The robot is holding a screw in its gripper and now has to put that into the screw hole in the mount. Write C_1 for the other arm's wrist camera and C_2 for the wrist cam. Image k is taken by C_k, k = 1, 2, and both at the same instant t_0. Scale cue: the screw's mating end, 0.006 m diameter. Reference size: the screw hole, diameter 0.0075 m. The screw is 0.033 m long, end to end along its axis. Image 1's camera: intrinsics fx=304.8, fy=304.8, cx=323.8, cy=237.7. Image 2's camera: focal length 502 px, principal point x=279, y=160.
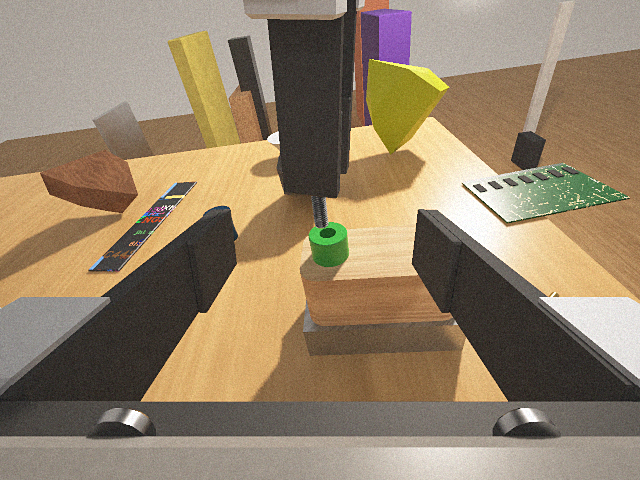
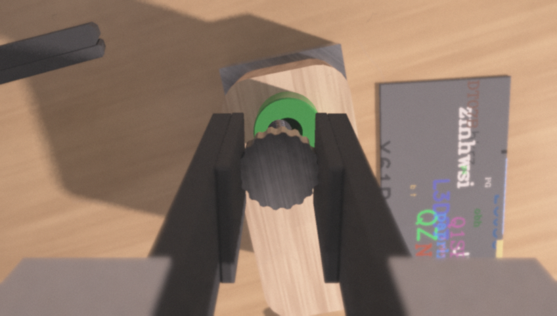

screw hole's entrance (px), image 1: x=327, y=232
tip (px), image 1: x=321, y=224
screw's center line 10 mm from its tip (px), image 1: x=319, y=205
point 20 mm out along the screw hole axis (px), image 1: x=322, y=194
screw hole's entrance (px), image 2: x=287, y=132
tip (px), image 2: x=279, y=131
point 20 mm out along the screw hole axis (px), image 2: x=288, y=150
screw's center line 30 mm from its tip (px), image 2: x=279, y=167
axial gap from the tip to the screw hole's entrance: 5.9 mm
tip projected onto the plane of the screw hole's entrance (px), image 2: x=279, y=126
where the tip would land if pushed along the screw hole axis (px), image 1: x=323, y=235

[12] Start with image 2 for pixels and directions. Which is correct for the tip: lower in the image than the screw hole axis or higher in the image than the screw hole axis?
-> higher

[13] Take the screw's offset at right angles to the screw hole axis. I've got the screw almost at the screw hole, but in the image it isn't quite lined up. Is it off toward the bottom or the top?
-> top

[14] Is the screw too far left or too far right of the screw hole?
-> left

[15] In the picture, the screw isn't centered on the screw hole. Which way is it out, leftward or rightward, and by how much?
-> Leftward, 2.1 mm

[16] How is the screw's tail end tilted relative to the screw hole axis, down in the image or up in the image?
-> down
